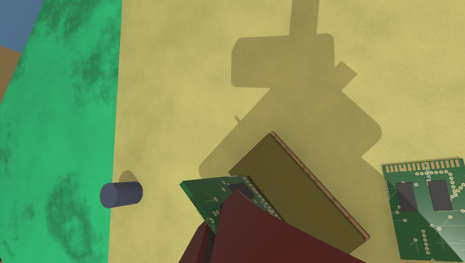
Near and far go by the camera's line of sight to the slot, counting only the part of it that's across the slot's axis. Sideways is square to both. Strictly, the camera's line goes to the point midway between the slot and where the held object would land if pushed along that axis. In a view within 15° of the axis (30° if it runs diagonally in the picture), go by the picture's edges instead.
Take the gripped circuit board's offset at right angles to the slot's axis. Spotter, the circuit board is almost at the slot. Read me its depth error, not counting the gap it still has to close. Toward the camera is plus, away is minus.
+15.0 mm
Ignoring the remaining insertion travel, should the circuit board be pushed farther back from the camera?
Yes.
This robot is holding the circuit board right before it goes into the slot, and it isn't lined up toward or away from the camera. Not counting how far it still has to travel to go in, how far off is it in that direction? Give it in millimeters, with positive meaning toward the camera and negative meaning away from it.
+15.0 mm
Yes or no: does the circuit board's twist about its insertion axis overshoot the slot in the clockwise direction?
No
